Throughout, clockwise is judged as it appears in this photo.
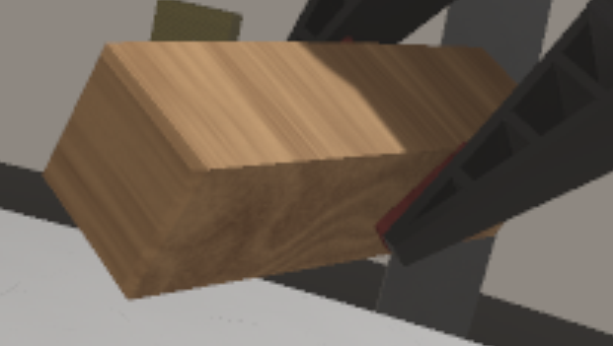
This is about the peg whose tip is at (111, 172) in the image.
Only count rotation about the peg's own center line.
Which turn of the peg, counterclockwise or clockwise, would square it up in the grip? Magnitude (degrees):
counterclockwise, 7 degrees
